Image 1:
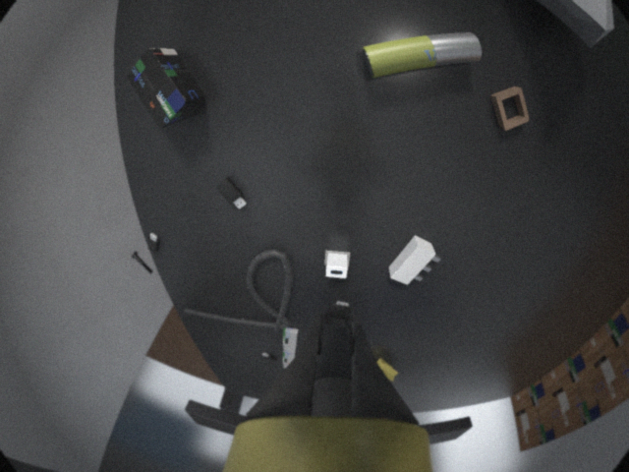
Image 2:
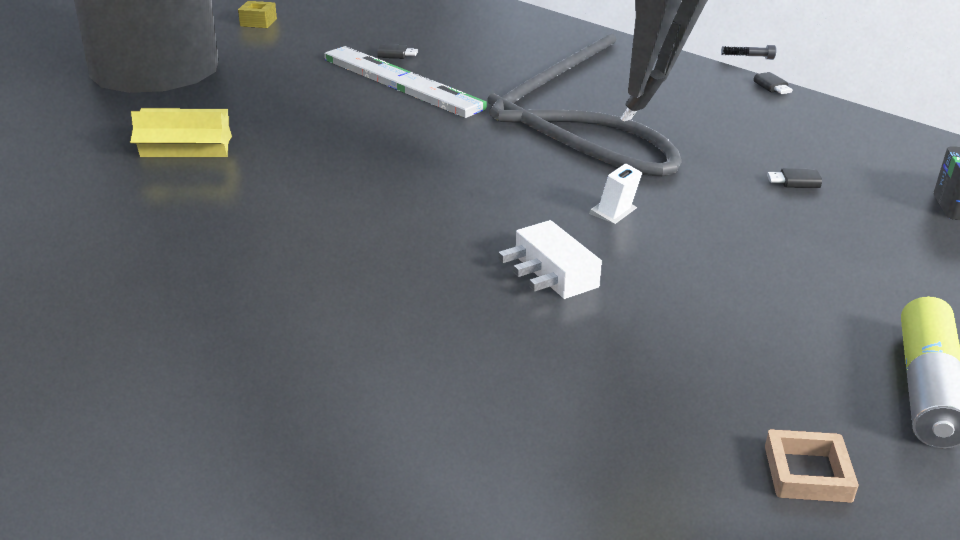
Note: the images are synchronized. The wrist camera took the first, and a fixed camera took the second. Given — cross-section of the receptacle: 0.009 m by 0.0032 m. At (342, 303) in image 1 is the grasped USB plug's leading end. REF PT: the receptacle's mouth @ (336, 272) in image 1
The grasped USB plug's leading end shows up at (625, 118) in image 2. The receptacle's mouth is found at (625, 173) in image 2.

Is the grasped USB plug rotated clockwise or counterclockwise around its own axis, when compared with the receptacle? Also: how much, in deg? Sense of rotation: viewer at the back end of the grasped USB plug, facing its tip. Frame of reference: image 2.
0°
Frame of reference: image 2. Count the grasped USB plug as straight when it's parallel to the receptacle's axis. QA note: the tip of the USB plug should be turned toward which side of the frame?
Right
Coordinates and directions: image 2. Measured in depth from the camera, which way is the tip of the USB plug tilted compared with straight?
Toward the camera
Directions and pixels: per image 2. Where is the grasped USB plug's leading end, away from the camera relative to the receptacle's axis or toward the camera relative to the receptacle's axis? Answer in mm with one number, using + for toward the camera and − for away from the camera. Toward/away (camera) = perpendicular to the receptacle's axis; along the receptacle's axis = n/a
+2.9
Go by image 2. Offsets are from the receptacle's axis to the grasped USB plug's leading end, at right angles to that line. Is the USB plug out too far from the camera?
No
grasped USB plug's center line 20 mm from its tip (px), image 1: (336, 318)
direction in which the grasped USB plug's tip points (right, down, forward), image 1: [0.30, -0.17, 0.94]
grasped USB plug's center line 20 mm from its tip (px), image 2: (651, 82)
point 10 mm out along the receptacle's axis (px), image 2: (631, 155)
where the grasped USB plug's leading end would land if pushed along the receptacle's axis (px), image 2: (609, 172)
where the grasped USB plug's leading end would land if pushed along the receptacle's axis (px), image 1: (343, 279)
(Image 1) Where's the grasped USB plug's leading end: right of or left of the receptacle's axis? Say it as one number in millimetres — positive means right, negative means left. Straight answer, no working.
+5.1
